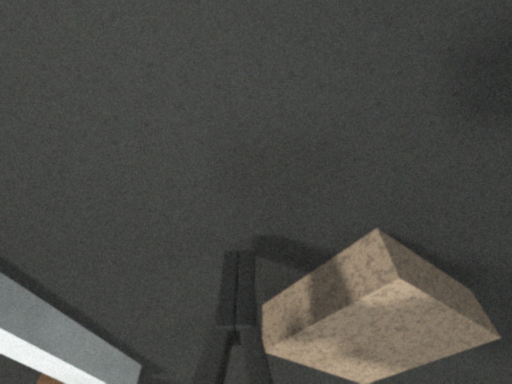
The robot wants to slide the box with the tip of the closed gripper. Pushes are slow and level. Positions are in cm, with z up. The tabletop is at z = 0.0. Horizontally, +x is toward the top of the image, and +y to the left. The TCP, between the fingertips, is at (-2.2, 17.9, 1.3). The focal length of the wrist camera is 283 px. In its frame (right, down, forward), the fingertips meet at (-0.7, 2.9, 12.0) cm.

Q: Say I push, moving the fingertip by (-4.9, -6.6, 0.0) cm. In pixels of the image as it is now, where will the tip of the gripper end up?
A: (367, 318)

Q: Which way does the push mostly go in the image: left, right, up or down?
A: right

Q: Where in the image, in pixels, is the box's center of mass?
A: (369, 319)

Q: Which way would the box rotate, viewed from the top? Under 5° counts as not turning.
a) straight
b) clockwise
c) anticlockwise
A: a

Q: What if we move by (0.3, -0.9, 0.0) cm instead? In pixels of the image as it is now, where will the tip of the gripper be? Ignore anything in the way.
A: (262, 256)

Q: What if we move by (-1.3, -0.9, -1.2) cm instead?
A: (261, 256)

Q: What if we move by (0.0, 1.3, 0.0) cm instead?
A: (208, 260)
